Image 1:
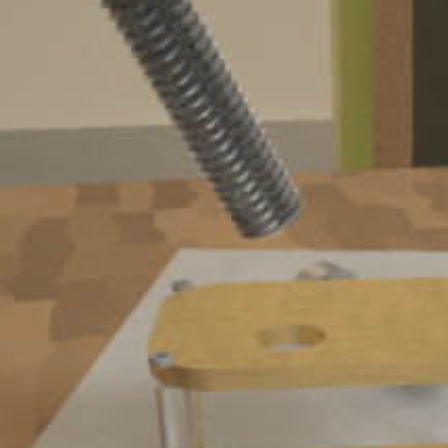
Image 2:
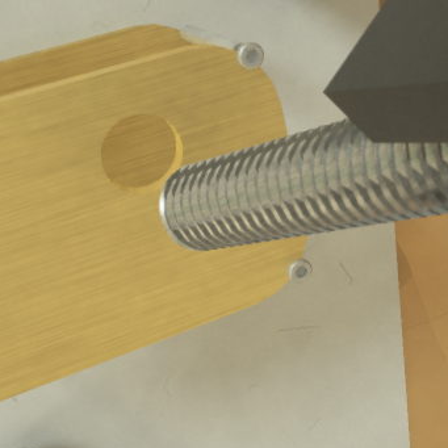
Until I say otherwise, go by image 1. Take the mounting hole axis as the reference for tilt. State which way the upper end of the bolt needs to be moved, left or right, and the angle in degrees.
Right, 24.3 degrees
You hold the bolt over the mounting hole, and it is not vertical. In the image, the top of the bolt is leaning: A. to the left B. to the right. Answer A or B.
A
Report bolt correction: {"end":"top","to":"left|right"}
{"end":"top","to":"right"}
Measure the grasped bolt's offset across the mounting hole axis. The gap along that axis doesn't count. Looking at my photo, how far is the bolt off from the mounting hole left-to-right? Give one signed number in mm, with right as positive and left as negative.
-3.2 mm
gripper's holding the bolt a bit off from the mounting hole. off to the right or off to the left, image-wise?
to the left
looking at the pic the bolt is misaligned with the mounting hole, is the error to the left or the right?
to the left
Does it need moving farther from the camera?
No.
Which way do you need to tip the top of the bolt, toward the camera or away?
away
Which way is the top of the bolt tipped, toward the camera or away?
toward
